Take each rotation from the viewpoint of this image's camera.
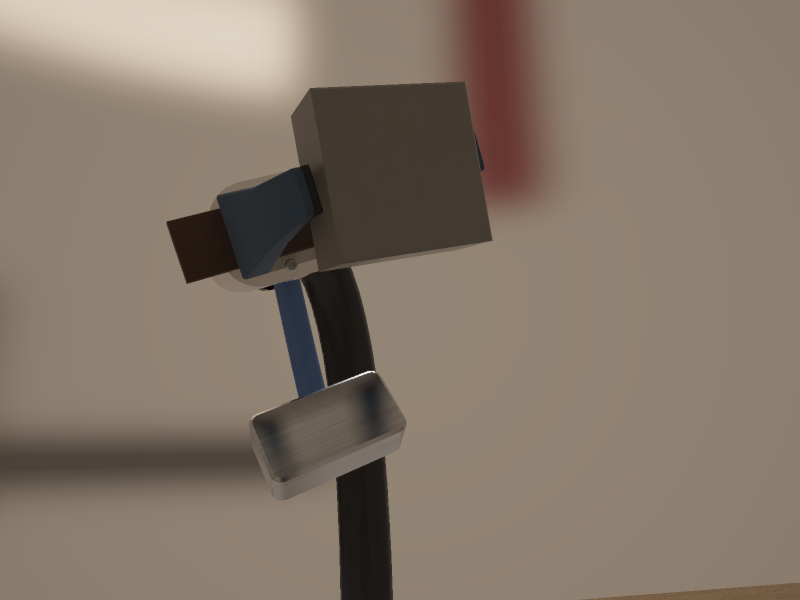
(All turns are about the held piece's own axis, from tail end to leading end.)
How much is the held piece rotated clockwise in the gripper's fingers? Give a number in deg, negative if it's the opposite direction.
+7.7

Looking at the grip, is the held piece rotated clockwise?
yes
